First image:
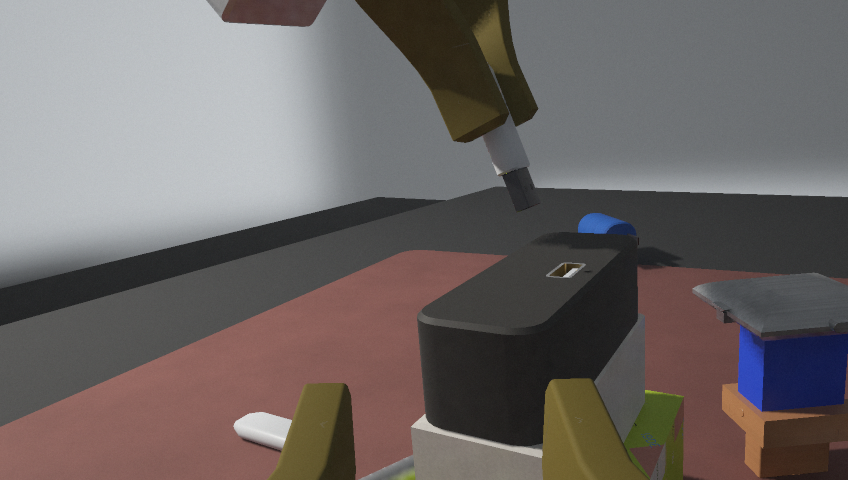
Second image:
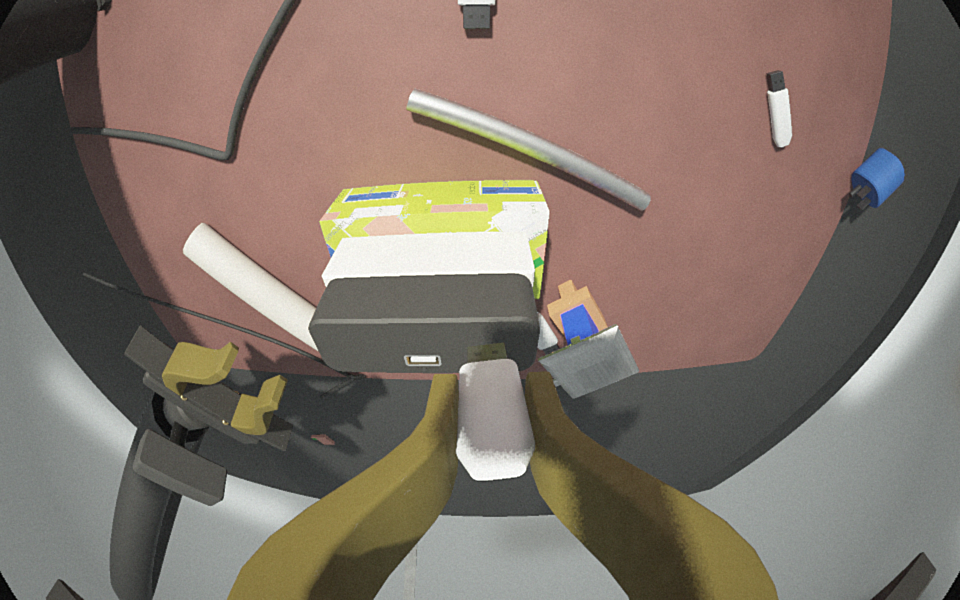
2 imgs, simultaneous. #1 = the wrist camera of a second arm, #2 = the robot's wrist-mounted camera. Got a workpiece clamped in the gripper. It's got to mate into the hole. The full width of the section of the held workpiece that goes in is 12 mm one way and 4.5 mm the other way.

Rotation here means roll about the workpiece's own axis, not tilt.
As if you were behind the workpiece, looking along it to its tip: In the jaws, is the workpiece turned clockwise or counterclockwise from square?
counterclockwise

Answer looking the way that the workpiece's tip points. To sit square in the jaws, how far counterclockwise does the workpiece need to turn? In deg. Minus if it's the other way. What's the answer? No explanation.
-6
